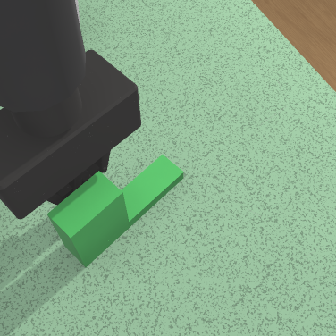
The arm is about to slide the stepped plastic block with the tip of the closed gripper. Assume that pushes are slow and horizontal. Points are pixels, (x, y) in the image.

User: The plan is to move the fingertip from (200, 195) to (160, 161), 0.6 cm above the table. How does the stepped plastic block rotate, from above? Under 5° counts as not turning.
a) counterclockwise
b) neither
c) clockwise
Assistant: a
